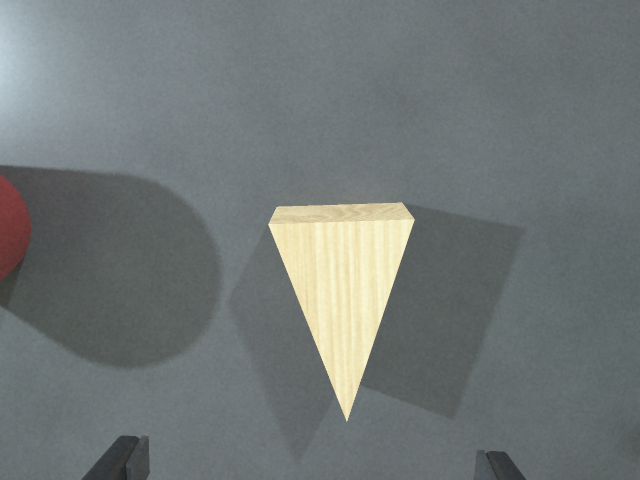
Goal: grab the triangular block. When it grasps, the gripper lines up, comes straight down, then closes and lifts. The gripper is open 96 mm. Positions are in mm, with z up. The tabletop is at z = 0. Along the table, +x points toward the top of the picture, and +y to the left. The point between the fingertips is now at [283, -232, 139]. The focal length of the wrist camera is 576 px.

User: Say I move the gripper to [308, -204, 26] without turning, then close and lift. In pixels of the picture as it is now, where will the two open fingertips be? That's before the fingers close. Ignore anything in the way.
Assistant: [157, 265] and [359, 273]

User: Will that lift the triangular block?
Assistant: No
